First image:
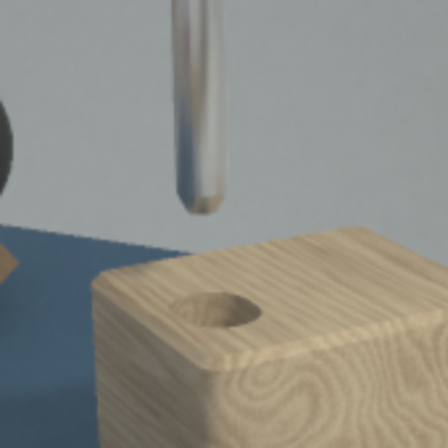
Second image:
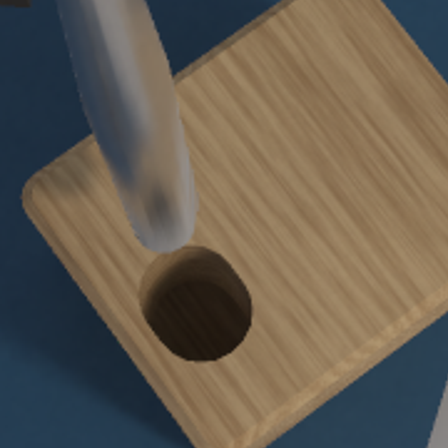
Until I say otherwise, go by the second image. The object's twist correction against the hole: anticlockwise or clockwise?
The twist correction is anticlockwise.
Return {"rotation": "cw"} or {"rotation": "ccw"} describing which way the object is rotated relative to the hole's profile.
{"rotation": "cw"}
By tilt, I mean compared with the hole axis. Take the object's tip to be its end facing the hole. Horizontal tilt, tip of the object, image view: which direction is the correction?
Left
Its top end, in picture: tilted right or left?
left
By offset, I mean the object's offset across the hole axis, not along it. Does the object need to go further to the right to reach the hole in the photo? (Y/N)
Y
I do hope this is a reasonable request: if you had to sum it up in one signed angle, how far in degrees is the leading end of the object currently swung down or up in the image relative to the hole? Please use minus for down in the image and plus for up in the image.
-3°
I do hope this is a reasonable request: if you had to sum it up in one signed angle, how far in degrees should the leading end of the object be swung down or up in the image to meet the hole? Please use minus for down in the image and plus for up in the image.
+3°
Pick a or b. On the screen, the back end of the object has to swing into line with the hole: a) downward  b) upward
a
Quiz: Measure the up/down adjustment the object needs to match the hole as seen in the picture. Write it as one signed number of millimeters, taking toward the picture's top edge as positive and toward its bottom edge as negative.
-10 mm
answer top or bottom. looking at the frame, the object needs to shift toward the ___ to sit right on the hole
bottom
